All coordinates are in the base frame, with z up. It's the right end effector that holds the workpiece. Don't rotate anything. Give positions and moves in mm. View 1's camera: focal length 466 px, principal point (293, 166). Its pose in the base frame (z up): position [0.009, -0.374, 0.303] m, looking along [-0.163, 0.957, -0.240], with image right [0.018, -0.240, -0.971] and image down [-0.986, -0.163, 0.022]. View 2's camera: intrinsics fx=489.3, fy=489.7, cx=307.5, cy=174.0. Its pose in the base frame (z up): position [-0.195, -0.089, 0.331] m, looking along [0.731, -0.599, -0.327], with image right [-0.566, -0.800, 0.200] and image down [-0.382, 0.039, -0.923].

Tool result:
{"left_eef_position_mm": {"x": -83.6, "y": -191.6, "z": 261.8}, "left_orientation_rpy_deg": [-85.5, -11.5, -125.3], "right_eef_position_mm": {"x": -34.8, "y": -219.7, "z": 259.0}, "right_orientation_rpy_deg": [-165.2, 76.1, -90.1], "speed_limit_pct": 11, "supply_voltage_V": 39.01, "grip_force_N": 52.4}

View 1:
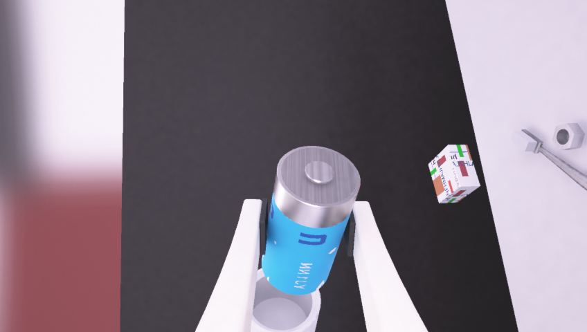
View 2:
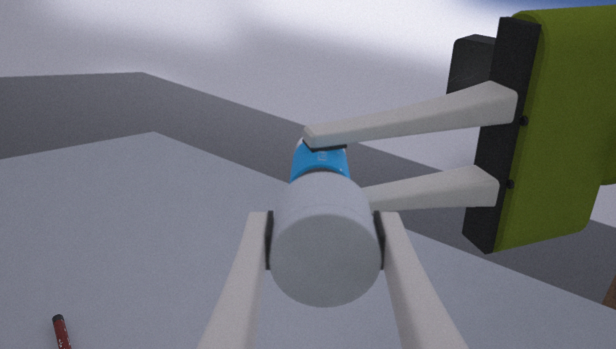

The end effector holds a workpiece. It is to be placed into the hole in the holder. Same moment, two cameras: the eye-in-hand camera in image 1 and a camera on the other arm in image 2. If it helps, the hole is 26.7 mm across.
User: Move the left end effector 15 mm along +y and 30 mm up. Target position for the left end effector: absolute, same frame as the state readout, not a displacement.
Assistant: {"x": -83.6, "y": -176.6, "z": 291.8}
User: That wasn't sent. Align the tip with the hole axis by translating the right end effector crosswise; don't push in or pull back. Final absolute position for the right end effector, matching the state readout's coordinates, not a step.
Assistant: {"x": -34.7, "y": -219.0, "z": 263.1}
